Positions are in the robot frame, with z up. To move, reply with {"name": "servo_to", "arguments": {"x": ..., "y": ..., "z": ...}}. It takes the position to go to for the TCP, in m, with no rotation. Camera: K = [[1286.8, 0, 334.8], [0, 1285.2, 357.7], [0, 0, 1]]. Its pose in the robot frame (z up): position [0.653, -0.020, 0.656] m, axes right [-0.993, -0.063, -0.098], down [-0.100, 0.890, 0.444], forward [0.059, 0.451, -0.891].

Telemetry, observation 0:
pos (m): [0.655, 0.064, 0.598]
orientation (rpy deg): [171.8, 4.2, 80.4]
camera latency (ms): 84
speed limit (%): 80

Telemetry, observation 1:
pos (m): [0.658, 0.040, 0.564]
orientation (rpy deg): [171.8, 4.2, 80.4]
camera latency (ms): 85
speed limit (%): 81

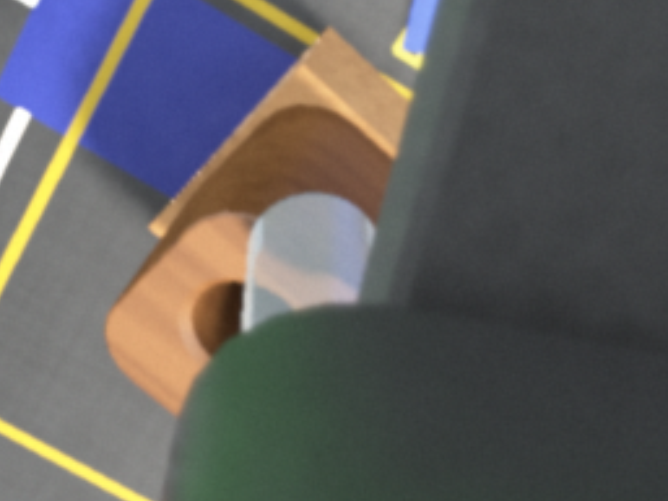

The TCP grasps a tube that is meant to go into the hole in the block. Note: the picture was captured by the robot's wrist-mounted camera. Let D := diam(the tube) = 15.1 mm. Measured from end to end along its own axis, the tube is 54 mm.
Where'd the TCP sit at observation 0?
[0.655, 0.064, 0.598]

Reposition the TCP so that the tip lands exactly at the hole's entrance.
{"name": "servo_to", "arguments": {"x": 0.667, "y": 0.056, "z": 0.556}}

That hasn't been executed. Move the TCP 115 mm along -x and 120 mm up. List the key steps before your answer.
Now at [0.658, 0.040, 0.564]
Move by [-0.115, 0.000, 0.120]
x: 0.658 - 0.115 = 0.543
y: 0.040 + 0.000 = 0.040
z: 0.564 + 0.120 = 0.684
So: {"name": "servo_to", "arguments": {"x": 0.543, "y": 0.040, "z": 0.684}}
